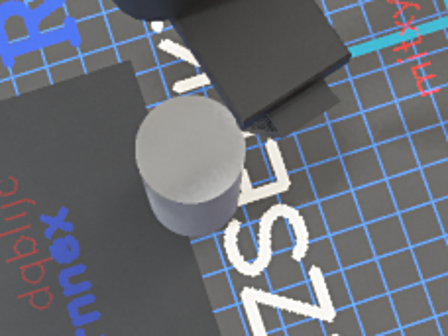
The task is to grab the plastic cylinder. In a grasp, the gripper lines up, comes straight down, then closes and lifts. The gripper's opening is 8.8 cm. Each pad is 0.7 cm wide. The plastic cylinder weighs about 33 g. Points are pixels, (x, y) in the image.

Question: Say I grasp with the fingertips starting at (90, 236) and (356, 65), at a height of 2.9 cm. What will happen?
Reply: It's held firmly, and lifts cleanly.
